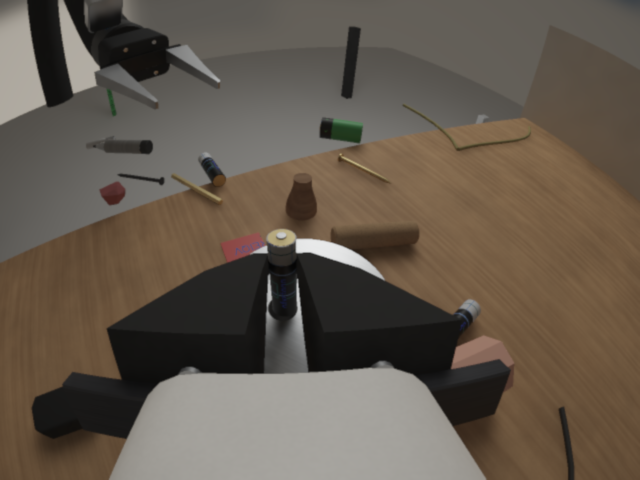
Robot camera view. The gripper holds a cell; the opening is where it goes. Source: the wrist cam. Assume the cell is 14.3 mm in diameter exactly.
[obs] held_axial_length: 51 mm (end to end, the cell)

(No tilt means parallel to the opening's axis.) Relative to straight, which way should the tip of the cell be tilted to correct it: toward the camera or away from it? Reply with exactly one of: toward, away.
away
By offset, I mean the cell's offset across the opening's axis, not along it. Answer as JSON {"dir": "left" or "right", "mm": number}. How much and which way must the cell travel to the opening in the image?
{"dir": "left", "mm": 1.2}
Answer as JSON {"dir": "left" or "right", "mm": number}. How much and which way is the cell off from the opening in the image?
{"dir": "right", "mm": 1.2}
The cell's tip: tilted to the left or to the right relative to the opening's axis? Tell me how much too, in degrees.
Right, 1 deg
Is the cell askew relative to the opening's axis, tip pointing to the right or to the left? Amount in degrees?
Right, 1 deg
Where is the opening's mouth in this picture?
[282, 308]
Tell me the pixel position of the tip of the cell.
[284, 307]
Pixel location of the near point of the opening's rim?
[283, 320]
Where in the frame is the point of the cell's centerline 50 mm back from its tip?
[281, 237]
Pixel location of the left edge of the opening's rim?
[268, 308]
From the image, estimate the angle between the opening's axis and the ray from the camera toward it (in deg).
33 deg
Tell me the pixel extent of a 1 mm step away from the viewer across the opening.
1.4
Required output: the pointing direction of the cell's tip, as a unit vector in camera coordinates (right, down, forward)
[-0.04, 0.80, 0.60]
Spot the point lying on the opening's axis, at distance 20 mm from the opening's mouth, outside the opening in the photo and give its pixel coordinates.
[282, 287]
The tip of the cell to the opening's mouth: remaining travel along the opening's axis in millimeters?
3.2 mm
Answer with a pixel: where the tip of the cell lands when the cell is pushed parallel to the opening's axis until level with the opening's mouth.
[284, 310]
